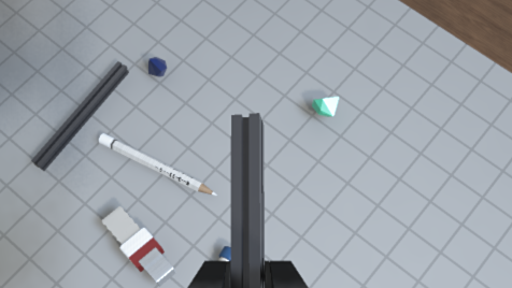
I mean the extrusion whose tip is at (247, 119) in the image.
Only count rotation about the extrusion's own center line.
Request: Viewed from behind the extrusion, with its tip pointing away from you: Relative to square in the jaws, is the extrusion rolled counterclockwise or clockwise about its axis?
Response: Counterclockwise
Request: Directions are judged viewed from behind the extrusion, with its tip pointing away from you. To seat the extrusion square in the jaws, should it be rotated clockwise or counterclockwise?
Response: Clockwise
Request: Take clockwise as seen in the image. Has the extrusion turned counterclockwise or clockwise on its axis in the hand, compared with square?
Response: Counterclockwise
